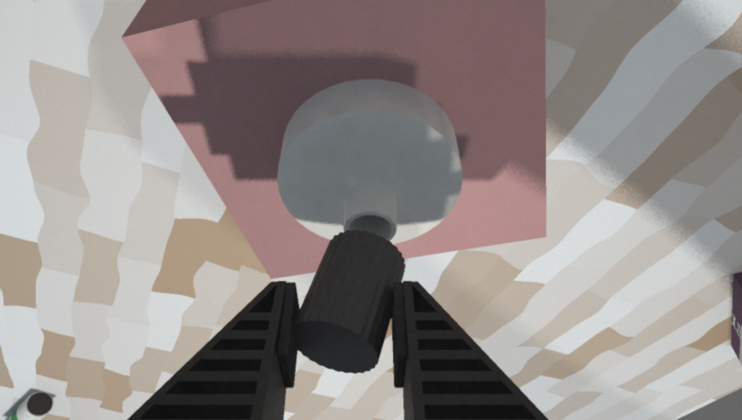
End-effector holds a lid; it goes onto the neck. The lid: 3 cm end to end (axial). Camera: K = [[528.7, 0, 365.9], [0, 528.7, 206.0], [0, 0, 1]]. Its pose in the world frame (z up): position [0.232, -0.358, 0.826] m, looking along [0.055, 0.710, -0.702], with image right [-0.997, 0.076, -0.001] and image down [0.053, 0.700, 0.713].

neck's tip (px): (370, 230)
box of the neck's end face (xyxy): [343, 211, 396, 247]
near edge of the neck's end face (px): (370, 211)
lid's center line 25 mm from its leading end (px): (339, 332)
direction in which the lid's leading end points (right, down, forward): [0.27, -0.68, 0.68]
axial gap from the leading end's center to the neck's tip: 10.8 mm
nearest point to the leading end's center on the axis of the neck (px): (370, 258)
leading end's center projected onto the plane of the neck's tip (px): (366, 229)
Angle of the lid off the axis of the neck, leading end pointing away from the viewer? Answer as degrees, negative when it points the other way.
0.6
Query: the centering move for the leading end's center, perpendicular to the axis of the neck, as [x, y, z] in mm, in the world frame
[-1.1, 0.2, 0.0]
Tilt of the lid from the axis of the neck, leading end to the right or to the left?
right
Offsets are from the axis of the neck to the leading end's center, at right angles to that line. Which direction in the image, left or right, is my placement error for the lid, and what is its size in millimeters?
Left, 1.1 mm
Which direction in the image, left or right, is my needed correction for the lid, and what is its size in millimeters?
Right, 1.1 mm
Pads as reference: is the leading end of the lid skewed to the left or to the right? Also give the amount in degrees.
right, 15.7 deg
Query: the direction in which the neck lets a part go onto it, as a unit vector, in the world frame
[0.00, 0.00, -1.00]
